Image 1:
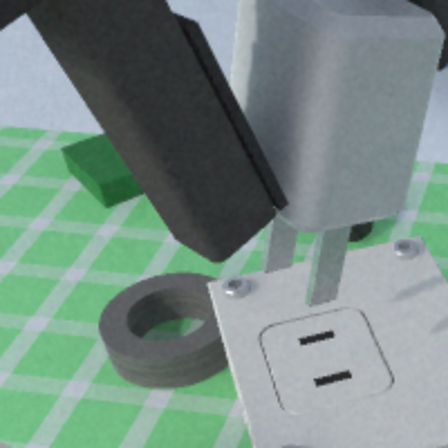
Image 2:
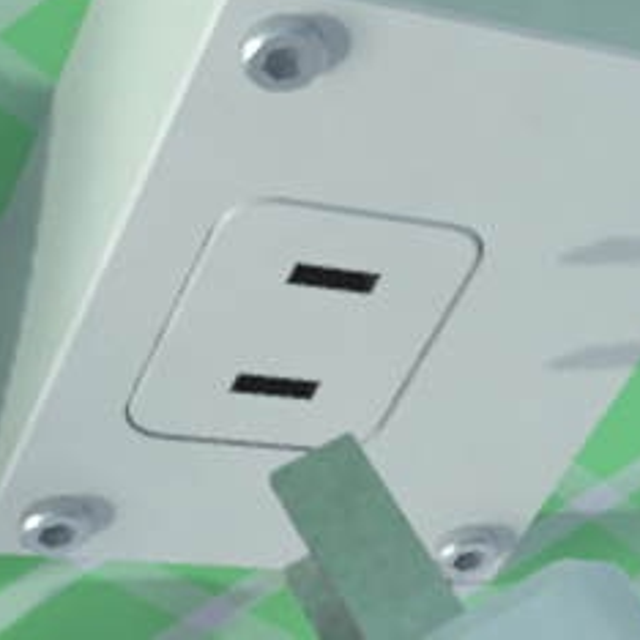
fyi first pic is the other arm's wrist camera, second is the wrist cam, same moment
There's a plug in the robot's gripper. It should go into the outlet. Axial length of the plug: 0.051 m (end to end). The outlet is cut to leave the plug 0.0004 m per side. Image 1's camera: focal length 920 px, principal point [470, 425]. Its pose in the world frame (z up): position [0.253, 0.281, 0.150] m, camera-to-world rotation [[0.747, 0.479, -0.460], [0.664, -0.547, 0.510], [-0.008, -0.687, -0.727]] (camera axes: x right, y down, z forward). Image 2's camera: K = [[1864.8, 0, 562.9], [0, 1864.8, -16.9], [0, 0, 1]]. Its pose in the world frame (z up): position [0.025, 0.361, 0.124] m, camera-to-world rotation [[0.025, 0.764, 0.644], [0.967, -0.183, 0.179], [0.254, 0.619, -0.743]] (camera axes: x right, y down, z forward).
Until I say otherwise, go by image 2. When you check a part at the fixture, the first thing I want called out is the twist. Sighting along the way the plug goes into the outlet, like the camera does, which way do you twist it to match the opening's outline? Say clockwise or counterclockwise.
clockwise
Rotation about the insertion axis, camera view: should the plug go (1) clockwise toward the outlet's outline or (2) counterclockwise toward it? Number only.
1
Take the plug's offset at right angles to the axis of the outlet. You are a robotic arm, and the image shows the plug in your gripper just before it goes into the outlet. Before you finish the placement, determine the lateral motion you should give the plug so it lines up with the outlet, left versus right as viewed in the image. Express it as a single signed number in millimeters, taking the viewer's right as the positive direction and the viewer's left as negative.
+2 mm
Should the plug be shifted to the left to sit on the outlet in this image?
No
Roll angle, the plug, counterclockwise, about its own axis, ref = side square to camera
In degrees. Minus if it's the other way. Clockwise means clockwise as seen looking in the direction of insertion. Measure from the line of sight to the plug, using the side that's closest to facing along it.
-12
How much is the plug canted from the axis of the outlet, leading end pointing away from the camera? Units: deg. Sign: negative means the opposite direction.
-5
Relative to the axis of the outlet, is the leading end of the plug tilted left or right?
left
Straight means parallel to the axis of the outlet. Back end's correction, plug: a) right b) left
b
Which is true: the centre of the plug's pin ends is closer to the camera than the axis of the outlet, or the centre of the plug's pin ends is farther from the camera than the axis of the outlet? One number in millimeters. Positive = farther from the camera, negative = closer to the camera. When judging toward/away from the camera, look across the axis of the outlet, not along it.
-2
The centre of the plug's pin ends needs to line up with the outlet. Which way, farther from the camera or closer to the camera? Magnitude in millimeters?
farther, 2 mm
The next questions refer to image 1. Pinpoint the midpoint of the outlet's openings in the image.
[324, 357]
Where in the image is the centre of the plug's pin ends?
[297, 286]
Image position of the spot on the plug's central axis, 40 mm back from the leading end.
[335, 68]
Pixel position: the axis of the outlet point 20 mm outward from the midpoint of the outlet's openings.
[311, 276]
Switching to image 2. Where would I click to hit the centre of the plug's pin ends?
[315, 504]
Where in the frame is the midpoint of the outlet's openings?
[304, 333]
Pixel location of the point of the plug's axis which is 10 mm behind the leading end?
[383, 616]
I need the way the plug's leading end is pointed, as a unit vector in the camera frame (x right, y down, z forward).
[-0.54, -0.59, 0.60]
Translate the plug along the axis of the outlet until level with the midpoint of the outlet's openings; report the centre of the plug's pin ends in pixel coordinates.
[280, 318]
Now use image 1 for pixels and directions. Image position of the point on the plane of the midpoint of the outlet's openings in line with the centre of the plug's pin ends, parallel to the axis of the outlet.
[310, 356]
